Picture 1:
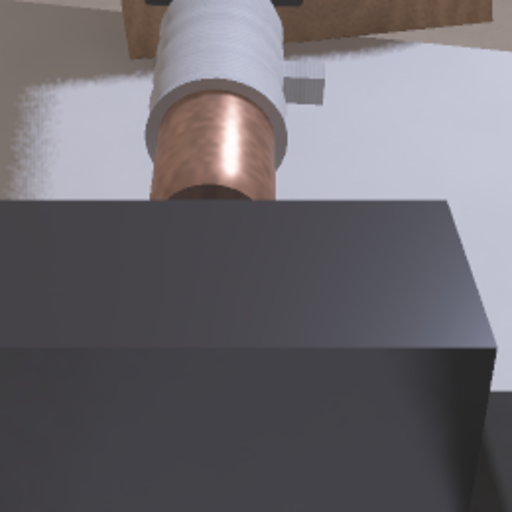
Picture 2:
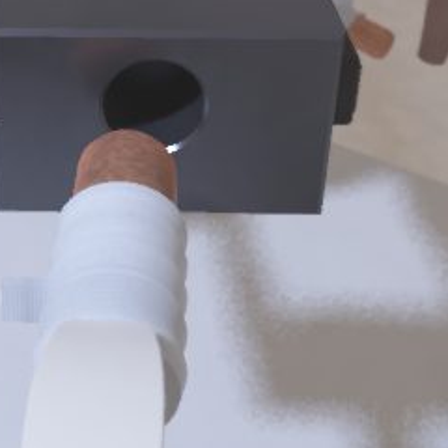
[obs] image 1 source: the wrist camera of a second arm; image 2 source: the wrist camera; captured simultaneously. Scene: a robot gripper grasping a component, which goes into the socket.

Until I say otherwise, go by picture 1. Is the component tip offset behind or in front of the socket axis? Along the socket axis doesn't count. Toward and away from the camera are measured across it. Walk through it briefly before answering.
Picture 1: leading end at [211, 230], socket at [173, 298]
Picture 2: leading end at [127, 165], socket at [153, 107]
Let g be the gap along the axis, d the offset away from picture 1's camera, and s the offset to the right in picture 1
s ≈ 3.9 mm
In picture 1 it looks 6.5 mm out along the axis: 0.7 g - 0.72 d + 0.02 s = 6.5
In picture 2 it looks 7.4 mm out along the axis: 0.49 g + 0.86 d - 0.14 s = 7.4
Solving: g = 11.8 mm, d = 2.5 mm
Answer: Behind
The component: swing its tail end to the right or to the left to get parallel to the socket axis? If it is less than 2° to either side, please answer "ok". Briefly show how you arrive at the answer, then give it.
Leading end at [211, 230]
30 mm back along its center line: [219, 70]
If it were straight, that would be at [201, 66]
The difference has a component of 18.3 px to the right
At about 8.05 px/mm, that's 18.3 / 8.05 = 2.3 mm
Its tail end leans asin(2.3 / 30) = 4° that way, so its leading end points to the left
Answer: Left
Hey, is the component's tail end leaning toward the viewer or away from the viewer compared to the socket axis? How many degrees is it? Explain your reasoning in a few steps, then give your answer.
Leading end at [211, 230]
30 mm back along its center line: [219, 70]
If it were straight, that would be at [201, 66]
The difference has a component of 4.8 px away from the viewer
At about 6.78 px/mm, that's 4.8 / 6.78 = 0.7 mm
Its tail end leans asin(0.7 / 30) = 1° that way, so its leading end points toward the viewer
Answer: 1° away
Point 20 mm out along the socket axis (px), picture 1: [170, 160]
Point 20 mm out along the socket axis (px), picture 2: [161, 185]
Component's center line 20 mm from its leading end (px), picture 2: [119, 259]
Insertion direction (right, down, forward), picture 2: [0.00, -0.46, 0.89]
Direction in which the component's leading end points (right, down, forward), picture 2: [0.08, -0.48, 0.87]
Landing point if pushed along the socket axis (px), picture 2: [125, 121]
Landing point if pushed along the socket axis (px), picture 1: [216, 317]
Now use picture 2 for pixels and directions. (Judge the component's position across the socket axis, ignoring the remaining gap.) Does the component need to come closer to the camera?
Yes.
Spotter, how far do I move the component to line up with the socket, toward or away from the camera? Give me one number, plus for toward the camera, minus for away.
+1.9 mm
